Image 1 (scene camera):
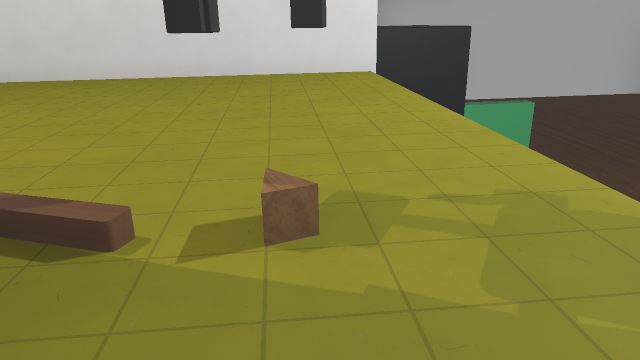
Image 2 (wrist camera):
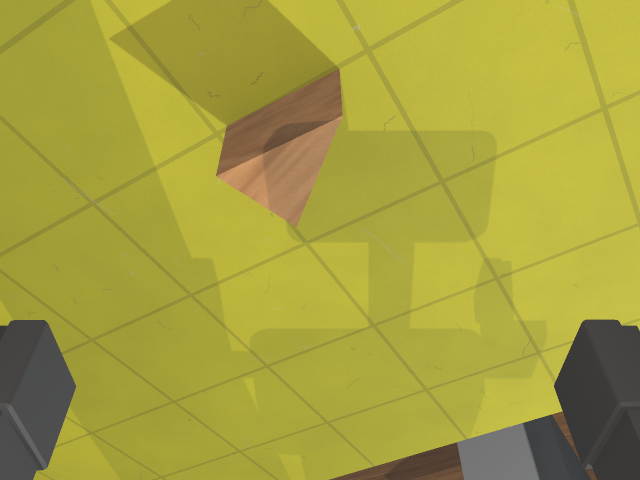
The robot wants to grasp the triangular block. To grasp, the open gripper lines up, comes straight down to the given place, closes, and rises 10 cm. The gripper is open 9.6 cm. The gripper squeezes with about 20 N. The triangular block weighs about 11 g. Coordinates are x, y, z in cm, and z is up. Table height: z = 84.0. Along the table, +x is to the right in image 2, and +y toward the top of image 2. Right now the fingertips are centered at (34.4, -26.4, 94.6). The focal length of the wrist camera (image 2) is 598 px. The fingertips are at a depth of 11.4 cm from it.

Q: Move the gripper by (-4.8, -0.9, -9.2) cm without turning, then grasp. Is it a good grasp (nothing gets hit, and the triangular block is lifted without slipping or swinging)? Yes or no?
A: No

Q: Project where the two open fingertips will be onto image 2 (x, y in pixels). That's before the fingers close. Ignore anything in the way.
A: (11, 139) and (315, 140)

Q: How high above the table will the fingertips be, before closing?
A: 1.4 cm

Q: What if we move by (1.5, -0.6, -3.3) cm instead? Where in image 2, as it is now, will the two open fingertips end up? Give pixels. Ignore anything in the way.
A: (179, 259) and (580, 259)

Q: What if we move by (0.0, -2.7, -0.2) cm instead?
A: (99, 424) and (531, 423)
